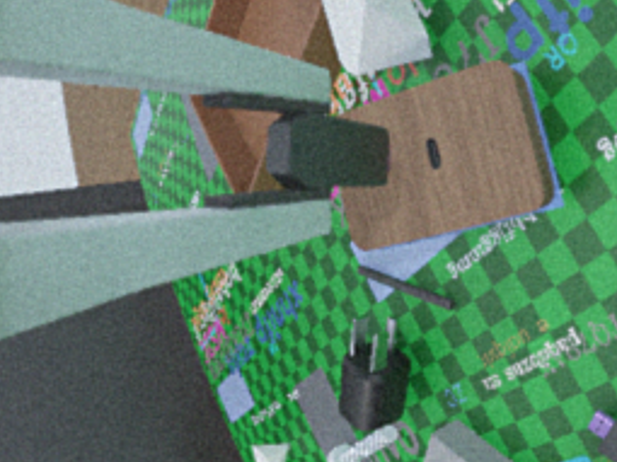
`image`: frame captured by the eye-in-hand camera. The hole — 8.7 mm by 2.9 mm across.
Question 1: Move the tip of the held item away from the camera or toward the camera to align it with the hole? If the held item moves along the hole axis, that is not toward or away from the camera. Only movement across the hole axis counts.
toward
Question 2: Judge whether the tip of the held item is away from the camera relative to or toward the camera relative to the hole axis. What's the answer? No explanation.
away
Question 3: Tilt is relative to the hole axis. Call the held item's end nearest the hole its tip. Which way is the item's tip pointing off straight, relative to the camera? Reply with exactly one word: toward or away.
away
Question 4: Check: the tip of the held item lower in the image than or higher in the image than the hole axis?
lower
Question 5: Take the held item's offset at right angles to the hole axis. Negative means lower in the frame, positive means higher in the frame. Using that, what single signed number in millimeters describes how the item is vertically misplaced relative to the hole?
-1.6 mm
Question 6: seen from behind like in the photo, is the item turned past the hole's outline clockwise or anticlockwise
clockwise
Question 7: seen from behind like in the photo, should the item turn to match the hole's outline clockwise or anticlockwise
anticlockwise
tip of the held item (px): (386, 157)
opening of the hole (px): (433, 153)
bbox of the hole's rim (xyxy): [426, 138, 440, 168]
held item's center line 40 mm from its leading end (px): (299, 150)
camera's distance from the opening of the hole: 16.5 cm
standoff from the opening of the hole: 23.9 mm
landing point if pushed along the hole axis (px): (424, 158)
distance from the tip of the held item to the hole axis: 3.2 mm
